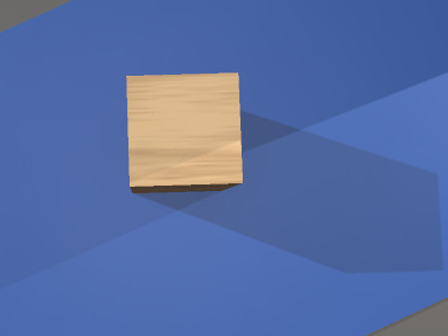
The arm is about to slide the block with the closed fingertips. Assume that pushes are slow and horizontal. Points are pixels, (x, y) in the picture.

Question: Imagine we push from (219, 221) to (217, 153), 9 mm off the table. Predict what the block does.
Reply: It slides, and turns counterclockwise by about 35° (seen from above).
